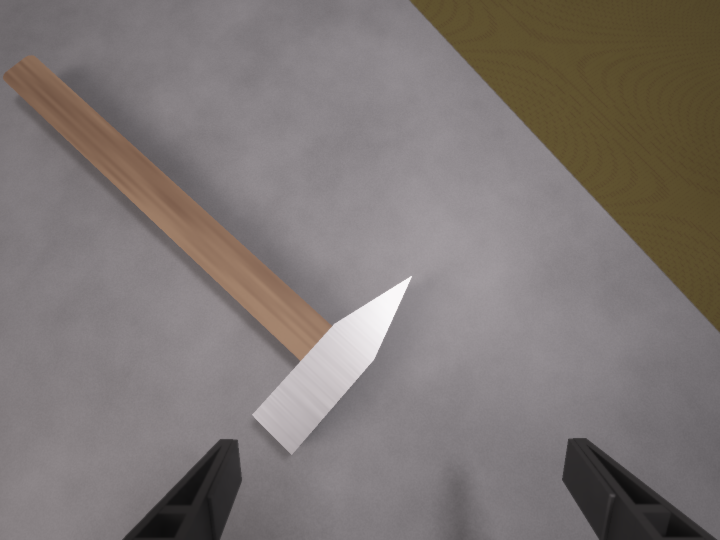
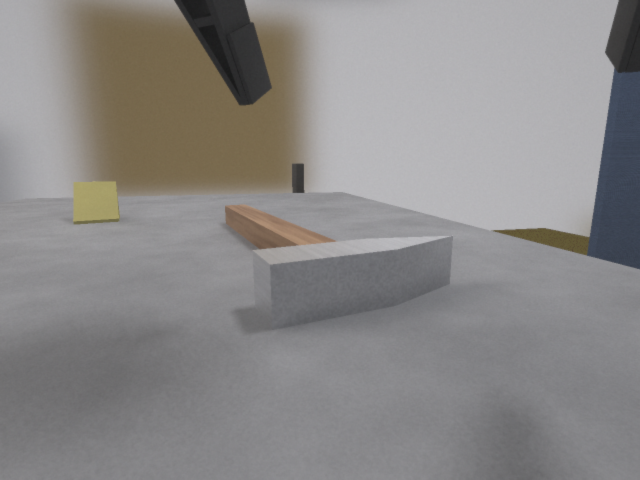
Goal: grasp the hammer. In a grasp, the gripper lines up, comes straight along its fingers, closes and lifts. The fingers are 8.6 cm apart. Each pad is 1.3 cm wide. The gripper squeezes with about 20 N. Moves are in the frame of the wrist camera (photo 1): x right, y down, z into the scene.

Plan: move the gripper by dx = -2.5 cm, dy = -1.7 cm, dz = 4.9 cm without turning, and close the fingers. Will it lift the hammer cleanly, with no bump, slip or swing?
No
